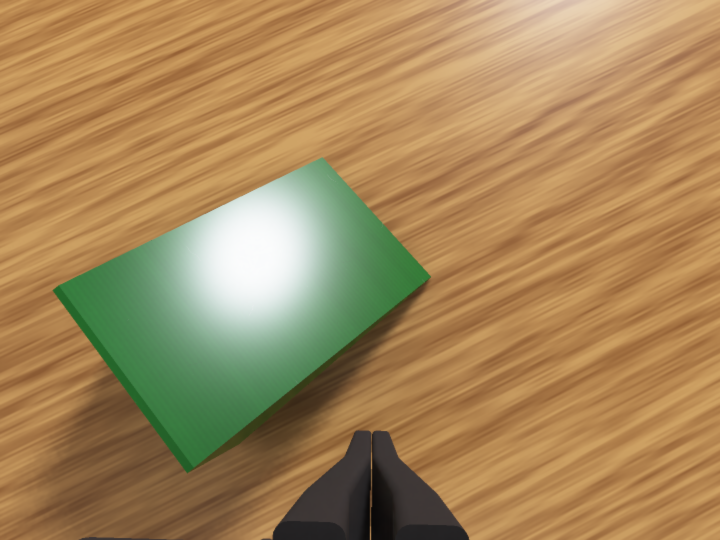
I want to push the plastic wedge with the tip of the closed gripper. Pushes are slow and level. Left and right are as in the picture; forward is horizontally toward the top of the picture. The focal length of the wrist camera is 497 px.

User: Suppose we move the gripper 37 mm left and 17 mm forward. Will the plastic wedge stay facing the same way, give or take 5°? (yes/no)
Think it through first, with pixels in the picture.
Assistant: The push goes from (371, 470) to (241, 409).
In the picture, it goes mostly left.
The center of mass is at (243, 312). Projected to the push's height, it's at (235, 309).
The push's line passes below the center of mass.
Pushing left, below the center of mass, turns it clockwise.
Answer: no

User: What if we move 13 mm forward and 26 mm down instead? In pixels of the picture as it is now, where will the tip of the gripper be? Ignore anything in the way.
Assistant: (371, 415)

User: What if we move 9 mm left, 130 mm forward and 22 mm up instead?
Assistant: (339, 7)
